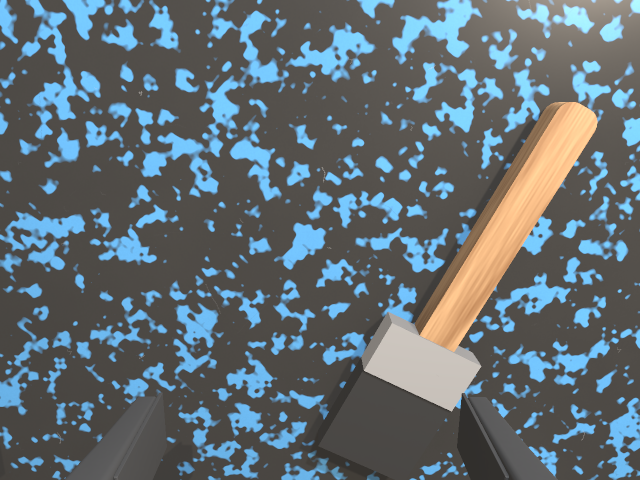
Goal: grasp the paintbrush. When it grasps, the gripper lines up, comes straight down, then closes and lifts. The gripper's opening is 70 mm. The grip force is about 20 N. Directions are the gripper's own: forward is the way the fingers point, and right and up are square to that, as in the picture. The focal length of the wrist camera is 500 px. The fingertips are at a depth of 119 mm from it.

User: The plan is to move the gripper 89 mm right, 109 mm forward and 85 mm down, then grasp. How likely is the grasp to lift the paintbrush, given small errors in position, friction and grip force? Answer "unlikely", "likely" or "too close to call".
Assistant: unlikely

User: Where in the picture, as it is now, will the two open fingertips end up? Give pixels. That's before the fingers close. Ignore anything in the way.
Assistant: (422, 438) and (563, 438)

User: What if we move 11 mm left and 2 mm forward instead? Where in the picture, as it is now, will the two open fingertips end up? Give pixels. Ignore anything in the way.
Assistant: (122, 415) and (413, 416)
